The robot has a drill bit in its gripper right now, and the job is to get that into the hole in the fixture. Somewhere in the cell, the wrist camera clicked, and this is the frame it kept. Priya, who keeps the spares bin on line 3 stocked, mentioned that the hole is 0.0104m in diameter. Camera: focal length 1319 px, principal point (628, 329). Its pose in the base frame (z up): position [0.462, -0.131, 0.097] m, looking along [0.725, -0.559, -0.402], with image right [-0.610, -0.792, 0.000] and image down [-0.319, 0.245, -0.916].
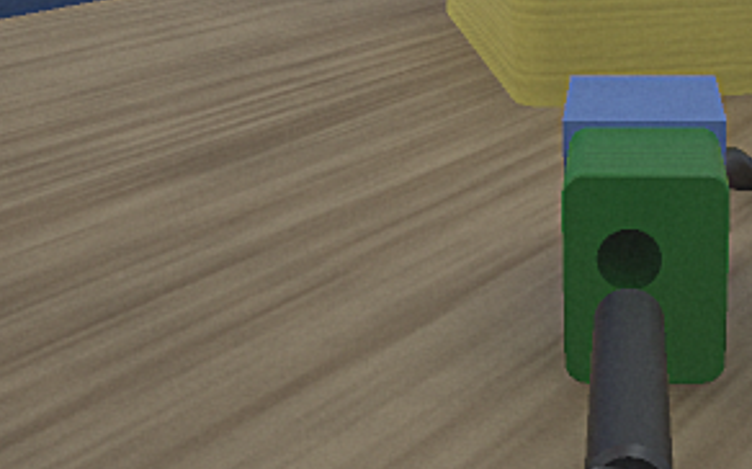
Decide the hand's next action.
It's lined up and straight, so slide it straight in.
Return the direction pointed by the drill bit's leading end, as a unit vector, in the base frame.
[0.79, -0.61, 0.00]
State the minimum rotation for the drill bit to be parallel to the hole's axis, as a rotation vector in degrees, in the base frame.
[0, 0, 0]
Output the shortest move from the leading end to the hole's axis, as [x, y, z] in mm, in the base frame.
[0.0, 0.0, 0.2]
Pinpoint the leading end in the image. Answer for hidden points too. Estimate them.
(628, 318)
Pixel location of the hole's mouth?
(629, 259)
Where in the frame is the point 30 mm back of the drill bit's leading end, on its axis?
(629, 416)
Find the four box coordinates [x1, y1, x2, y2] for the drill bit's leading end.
[601, 292, 656, 343]
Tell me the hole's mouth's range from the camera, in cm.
20.9 cm
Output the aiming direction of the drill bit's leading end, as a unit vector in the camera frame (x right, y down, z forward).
[0.00, -0.40, 0.91]
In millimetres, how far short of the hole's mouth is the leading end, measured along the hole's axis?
22.9 mm
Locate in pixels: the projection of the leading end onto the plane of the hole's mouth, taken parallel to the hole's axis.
(629, 261)
